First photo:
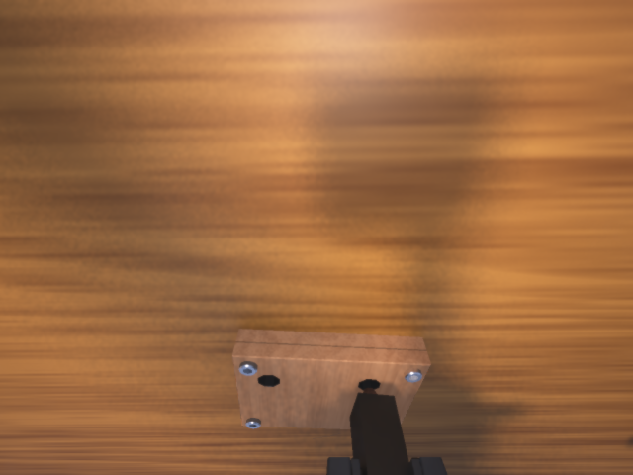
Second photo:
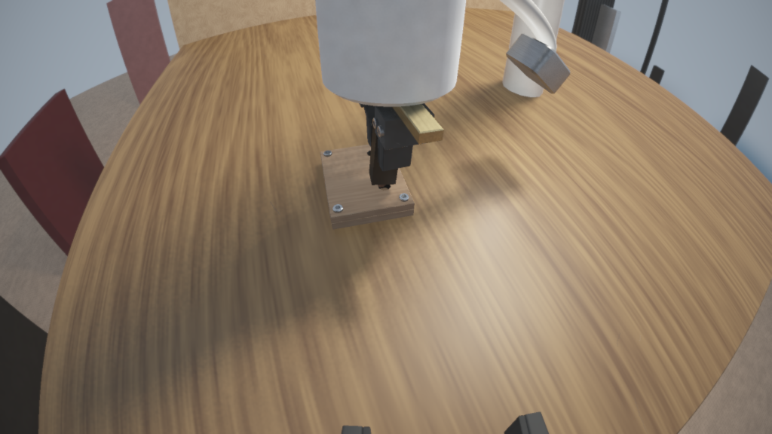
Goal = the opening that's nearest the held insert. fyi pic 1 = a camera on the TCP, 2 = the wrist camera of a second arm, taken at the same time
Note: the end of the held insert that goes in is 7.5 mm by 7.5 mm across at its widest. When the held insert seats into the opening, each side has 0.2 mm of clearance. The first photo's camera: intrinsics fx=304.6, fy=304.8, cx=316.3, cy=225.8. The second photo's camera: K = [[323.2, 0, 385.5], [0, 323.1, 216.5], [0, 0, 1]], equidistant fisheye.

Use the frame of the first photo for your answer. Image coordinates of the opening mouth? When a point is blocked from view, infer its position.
(369, 385)
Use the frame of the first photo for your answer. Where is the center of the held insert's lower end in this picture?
(368, 391)
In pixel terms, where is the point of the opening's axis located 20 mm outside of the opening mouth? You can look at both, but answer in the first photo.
(377, 446)
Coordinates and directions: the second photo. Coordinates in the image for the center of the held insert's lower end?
(381, 185)
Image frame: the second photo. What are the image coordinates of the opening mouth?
(384, 186)
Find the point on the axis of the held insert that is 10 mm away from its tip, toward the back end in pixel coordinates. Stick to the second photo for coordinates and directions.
(382, 173)
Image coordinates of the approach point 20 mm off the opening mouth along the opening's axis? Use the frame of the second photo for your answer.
(384, 162)
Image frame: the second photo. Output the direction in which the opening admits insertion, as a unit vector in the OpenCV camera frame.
[0.00, 0.68, 0.74]
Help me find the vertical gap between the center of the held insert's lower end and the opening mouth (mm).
1.1 mm
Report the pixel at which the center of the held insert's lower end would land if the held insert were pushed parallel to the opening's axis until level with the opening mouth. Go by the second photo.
(381, 186)
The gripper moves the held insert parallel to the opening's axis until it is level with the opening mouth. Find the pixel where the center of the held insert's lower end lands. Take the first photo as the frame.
(368, 388)
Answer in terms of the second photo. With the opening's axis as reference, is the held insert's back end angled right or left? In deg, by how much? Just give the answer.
right, 5°
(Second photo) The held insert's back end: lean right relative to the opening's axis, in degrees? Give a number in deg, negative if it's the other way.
5
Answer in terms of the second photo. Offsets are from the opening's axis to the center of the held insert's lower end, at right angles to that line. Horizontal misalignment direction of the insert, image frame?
left
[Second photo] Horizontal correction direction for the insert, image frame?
right
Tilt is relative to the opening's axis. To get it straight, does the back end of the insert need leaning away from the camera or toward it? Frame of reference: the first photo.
Away from the camera
